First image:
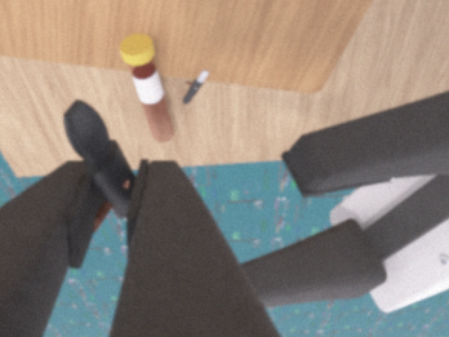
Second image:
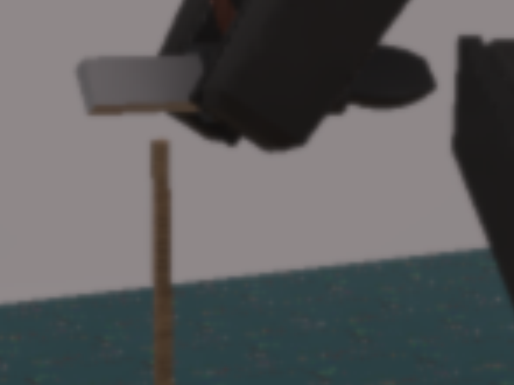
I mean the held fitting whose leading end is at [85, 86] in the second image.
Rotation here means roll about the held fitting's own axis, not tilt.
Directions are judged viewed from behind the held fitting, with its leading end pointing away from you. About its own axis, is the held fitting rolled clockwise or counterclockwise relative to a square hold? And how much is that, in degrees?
Clockwise, 30 deg
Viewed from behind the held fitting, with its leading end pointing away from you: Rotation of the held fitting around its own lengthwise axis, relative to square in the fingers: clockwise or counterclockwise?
Clockwise
